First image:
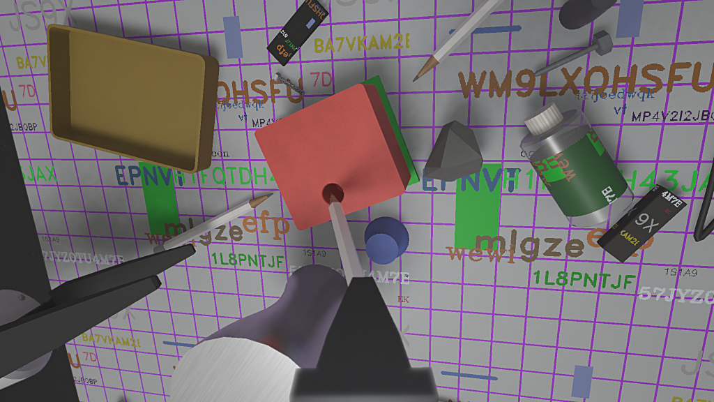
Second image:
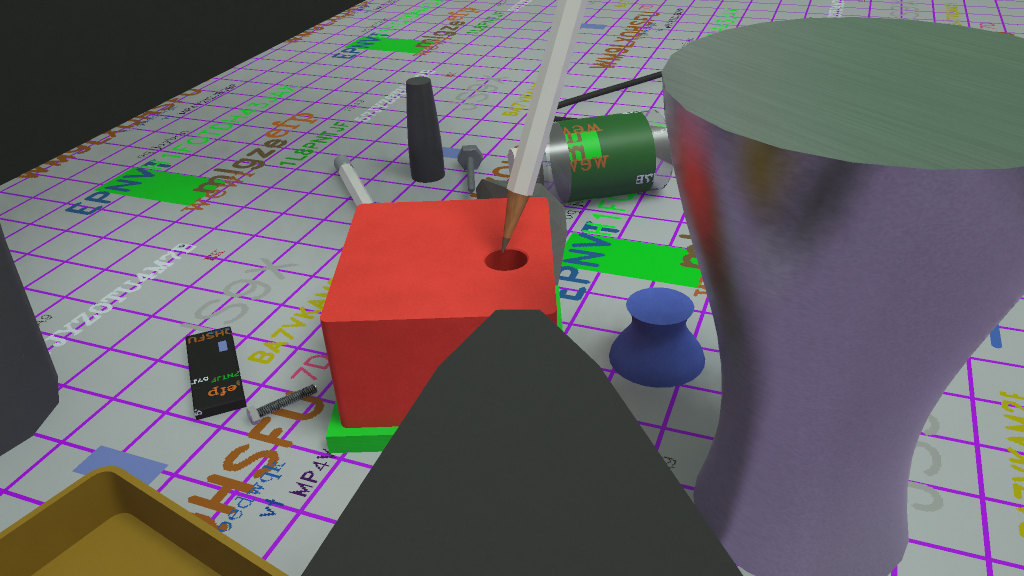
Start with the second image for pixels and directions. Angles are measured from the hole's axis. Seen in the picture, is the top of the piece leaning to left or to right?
right
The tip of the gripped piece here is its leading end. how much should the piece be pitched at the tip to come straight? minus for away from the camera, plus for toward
-16°
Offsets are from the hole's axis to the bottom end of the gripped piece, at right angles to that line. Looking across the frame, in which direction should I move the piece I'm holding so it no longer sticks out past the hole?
To the right.
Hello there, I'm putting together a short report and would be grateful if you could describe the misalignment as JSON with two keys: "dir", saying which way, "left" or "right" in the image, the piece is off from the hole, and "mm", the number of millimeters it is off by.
{"dir": "left", "mm": 1.1}
